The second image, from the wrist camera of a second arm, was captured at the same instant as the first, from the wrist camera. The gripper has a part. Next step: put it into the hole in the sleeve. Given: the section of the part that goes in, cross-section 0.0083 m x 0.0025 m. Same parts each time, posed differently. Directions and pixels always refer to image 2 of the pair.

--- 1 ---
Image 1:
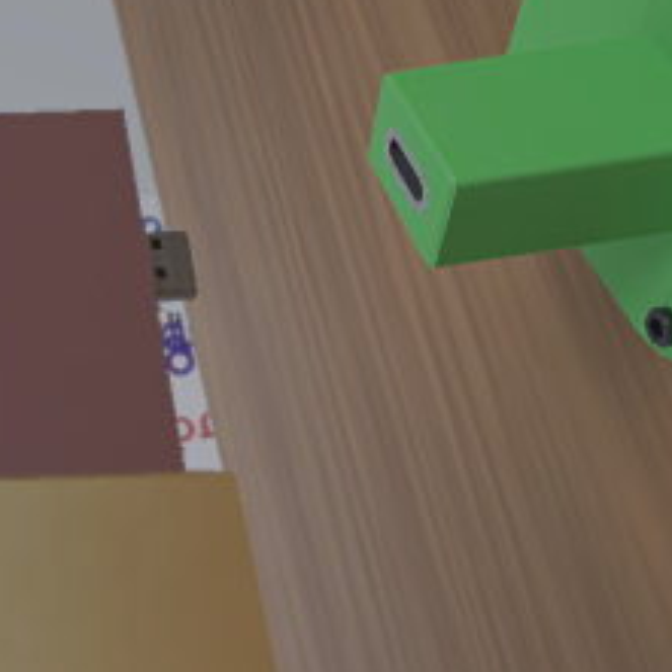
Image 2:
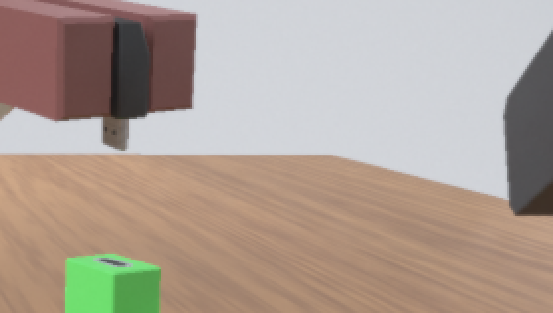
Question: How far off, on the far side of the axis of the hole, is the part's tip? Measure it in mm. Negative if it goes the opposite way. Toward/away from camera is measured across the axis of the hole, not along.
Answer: 6.3

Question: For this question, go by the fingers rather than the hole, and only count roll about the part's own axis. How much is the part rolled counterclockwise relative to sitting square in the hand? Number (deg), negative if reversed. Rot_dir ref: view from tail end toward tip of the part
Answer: -5

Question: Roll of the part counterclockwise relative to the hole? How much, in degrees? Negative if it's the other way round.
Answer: -5

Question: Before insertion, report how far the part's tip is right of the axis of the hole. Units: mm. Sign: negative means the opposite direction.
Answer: -0.1

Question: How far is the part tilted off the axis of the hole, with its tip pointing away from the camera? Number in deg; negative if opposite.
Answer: 7
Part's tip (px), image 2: [114, 146]

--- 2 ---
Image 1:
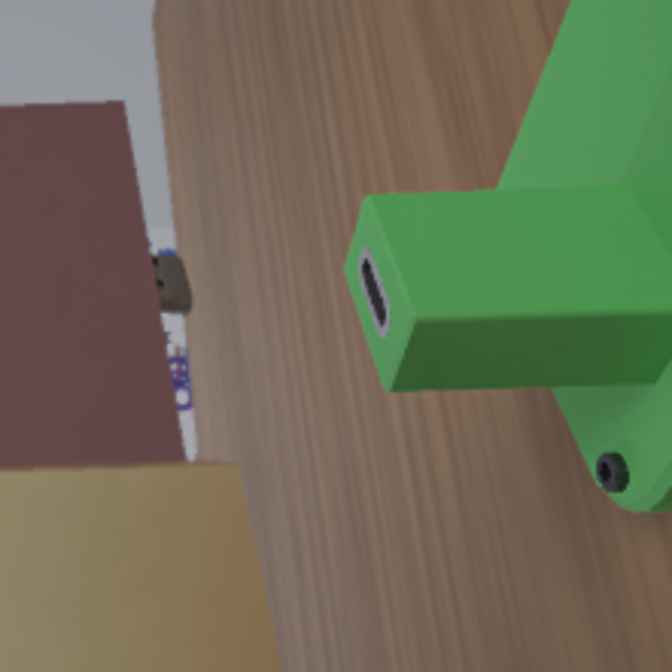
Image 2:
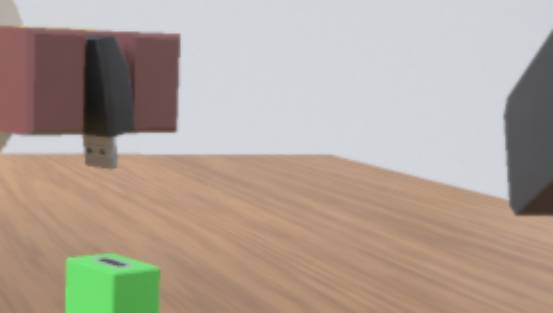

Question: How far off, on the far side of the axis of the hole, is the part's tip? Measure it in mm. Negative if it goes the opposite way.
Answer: -0.9

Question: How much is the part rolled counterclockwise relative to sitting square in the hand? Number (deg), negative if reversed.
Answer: 10

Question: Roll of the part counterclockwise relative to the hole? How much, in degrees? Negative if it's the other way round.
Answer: 10

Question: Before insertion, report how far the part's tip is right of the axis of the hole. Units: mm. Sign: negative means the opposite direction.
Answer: -2.5

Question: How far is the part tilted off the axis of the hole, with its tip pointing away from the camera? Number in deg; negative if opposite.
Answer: 6
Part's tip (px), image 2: [102, 166]

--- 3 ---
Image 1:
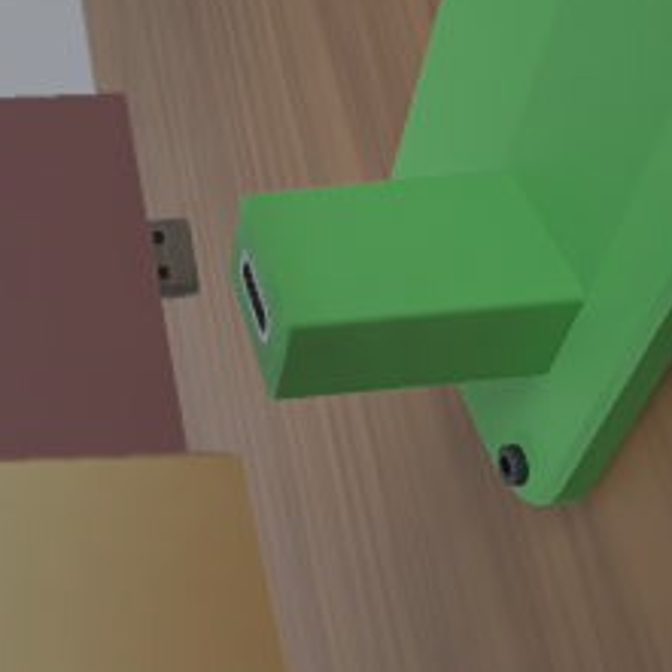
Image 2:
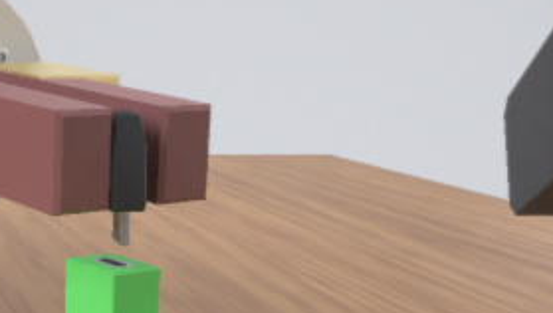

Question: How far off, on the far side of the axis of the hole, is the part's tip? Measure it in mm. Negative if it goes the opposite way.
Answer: -4.7

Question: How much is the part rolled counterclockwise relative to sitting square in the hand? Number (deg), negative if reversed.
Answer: -25

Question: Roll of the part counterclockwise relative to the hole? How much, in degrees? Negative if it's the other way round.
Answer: -24

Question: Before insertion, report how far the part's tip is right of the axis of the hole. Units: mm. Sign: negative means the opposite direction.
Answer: 1.6

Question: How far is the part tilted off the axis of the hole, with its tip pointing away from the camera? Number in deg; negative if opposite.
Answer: 0
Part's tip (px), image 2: [121, 241]

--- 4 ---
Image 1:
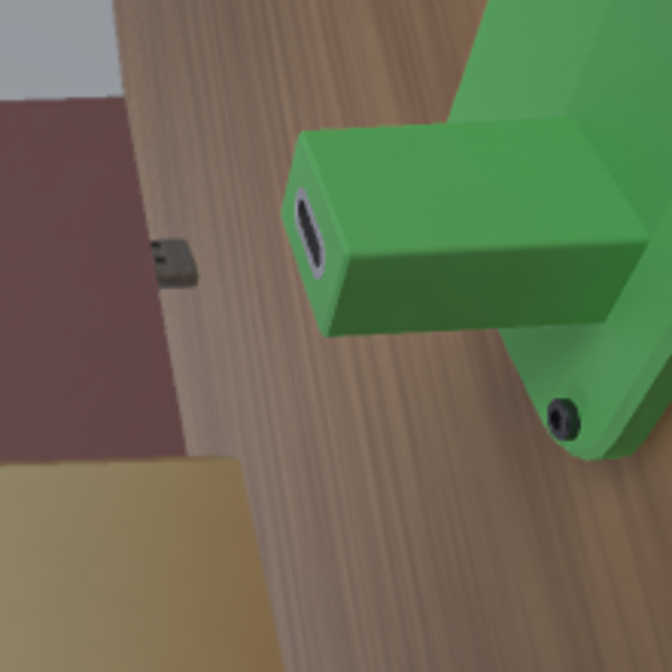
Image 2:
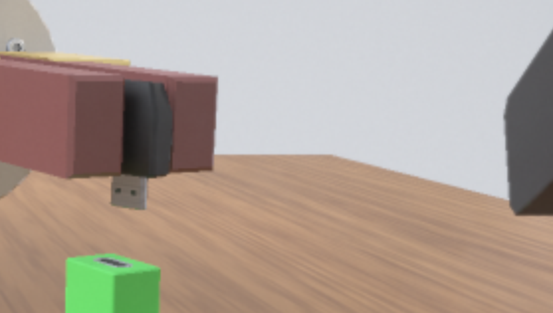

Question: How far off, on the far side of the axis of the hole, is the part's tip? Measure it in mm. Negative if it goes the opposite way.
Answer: 1.8

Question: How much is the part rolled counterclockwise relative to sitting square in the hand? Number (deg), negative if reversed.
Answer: 21

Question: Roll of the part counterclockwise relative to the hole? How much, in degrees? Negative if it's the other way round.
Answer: 21

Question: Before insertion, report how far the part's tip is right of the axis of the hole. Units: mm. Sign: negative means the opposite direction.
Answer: 2.9

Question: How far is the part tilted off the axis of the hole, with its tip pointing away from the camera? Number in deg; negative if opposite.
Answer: 0
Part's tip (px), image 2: [128, 207]

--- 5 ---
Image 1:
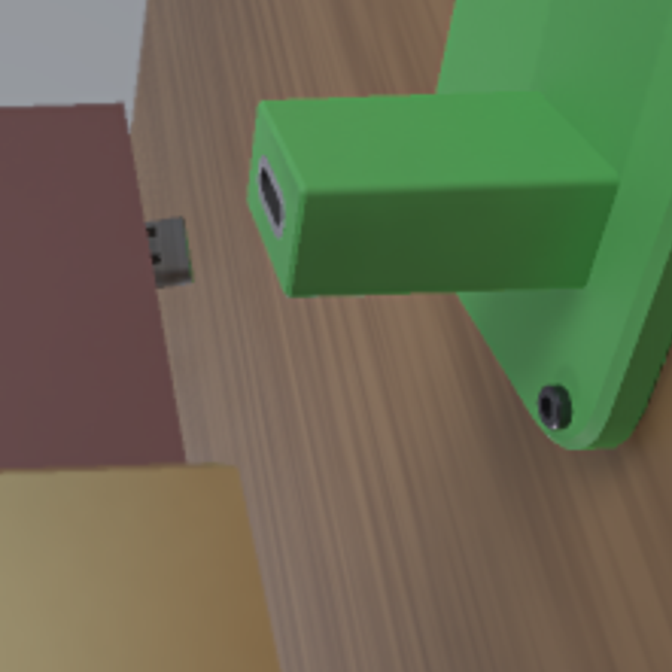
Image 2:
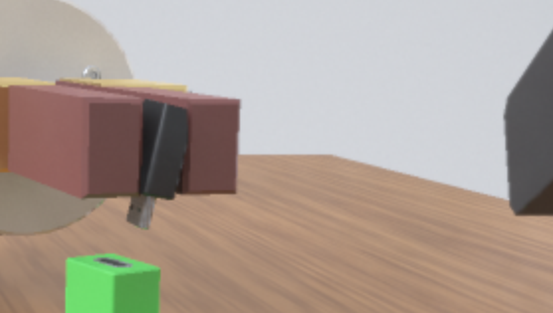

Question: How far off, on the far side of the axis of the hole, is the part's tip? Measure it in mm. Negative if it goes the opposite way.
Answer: 3.2

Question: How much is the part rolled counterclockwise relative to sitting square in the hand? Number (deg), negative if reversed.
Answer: 0

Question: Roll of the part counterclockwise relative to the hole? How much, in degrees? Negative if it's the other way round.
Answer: -12

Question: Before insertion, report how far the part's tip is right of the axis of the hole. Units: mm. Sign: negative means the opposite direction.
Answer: 4.8

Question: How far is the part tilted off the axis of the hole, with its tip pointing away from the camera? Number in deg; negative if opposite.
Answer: -3
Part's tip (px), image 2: [137, 225]

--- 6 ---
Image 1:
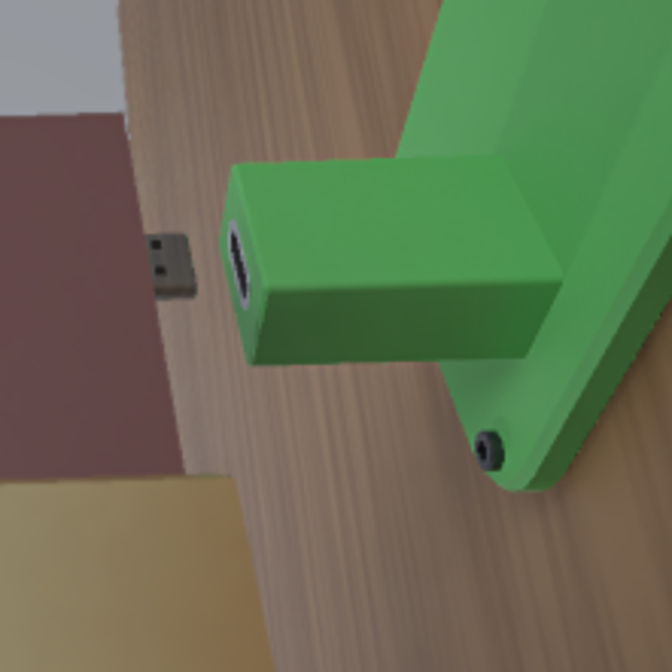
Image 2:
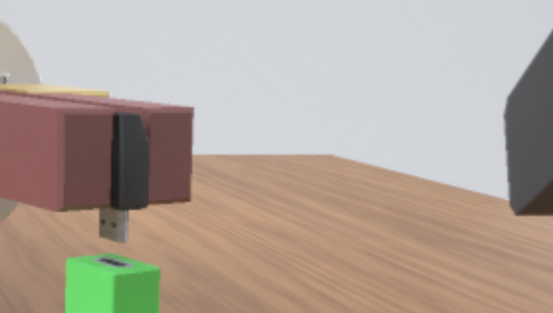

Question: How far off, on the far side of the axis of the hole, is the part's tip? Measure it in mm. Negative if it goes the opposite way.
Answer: 0.0

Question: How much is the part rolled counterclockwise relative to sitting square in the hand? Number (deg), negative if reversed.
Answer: 0

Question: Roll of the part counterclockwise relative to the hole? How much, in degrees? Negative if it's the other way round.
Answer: 0

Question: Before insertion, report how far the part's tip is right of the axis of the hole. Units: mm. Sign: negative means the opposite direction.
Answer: 0.0

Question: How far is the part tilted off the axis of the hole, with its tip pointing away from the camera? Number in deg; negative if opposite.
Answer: 0
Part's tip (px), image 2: [113, 239]
